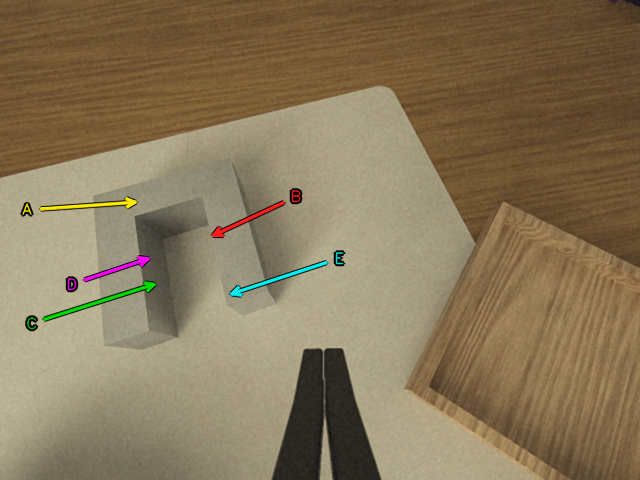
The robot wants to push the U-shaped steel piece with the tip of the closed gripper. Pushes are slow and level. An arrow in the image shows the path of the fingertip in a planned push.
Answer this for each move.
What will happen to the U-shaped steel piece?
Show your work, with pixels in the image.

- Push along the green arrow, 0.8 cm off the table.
Center of mass: (185, 242)
Path: (44, 319) to (154, 284)
Looking along the push, its line passes 1.7 cm right of the center of mass.
Pushing on the right turns it counterclockwise.
Answer: It slides, and turns counterclockwise by about 10° (seen from above).
